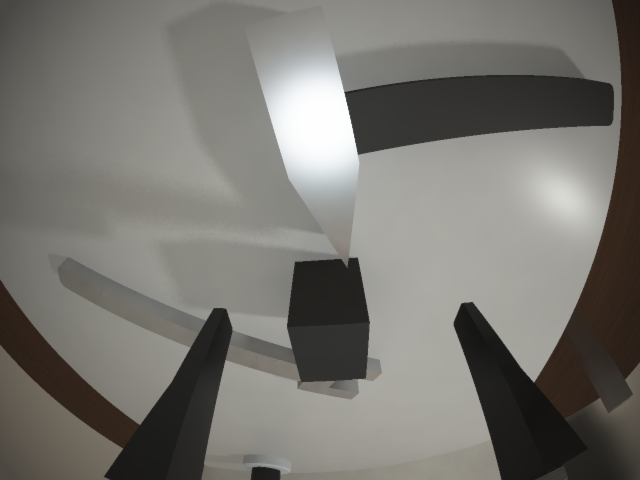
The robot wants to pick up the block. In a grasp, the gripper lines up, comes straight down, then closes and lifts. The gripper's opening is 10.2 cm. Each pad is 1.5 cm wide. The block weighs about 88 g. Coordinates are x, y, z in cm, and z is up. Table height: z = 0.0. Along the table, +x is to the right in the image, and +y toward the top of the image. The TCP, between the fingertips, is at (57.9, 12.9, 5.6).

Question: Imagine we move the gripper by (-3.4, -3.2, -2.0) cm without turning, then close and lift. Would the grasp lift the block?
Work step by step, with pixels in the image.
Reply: Open fingertips: (195, 326) and (371, 330)
Their height above the table: 3.5 cm
Way in: clear.
The fingers overlap it by 1.6 cm from their tips.
Width at the pads: 3.7 cm
Once gripped, the pads press on it head-on.
Weight: about 88 g
Center of mass: (330, 320), 0.2 cm horizontally from the middle of where it's gripped
The pads can hold that.
Answer: Yes.

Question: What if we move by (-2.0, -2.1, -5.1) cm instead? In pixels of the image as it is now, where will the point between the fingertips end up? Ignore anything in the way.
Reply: (306, 281)

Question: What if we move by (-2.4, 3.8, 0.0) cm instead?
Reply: (283, 242)
